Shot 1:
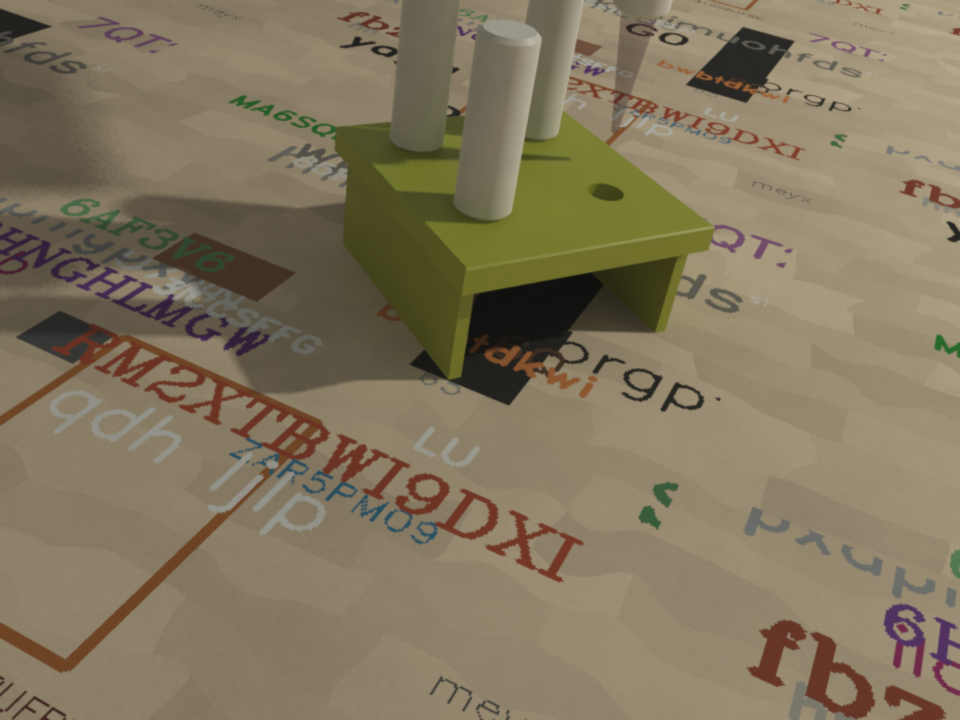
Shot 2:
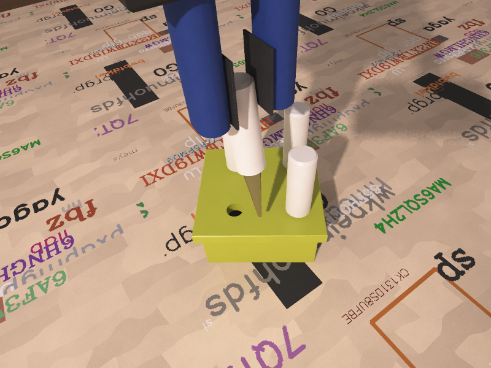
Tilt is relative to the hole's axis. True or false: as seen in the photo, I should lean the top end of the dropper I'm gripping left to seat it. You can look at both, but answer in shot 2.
False
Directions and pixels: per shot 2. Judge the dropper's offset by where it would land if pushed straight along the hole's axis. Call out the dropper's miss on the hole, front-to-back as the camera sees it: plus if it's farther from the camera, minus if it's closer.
-10.8 mm
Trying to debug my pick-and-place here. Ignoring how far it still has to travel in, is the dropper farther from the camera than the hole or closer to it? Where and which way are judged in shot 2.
Closer
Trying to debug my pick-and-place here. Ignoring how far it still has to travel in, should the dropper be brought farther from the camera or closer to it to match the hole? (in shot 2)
Farther
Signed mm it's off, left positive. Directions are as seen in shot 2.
-11.8 mm
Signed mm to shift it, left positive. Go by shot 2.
11.8 mm
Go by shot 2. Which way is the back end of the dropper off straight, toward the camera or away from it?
Away from the camera, by 6°.
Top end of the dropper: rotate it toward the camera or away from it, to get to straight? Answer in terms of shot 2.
Toward
